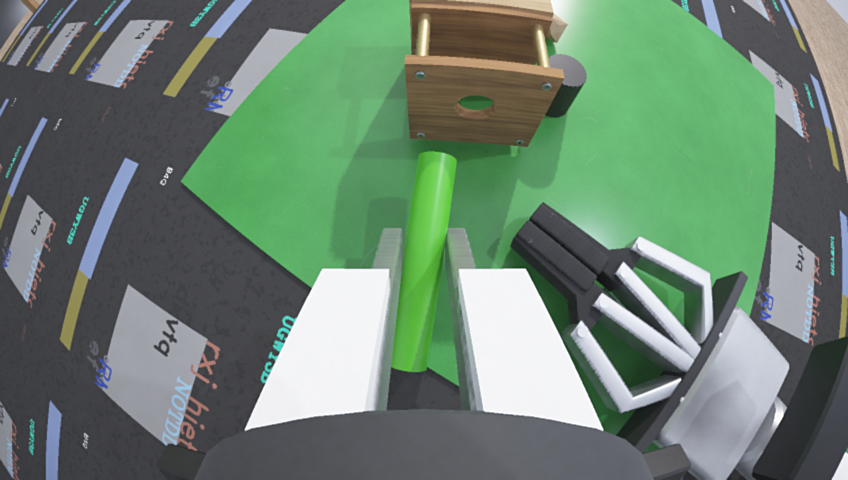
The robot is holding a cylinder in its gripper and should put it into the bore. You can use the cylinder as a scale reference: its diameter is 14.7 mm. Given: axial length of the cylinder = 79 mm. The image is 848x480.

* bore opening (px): (475, 107)
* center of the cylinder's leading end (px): (437, 158)
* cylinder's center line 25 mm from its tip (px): (428, 222)
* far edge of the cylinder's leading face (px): (438, 164)
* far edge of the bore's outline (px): (474, 118)
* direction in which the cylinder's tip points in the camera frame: [0.15, -0.98, 0.10]
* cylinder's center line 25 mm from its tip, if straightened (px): (434, 220)
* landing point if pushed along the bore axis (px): (439, 105)

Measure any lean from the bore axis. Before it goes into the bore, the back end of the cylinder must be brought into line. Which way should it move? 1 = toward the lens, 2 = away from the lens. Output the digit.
1

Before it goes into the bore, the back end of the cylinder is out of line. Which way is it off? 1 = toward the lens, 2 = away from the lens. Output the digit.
2

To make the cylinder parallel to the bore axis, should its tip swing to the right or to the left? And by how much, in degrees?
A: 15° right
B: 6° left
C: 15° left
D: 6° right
B

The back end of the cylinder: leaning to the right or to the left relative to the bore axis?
left
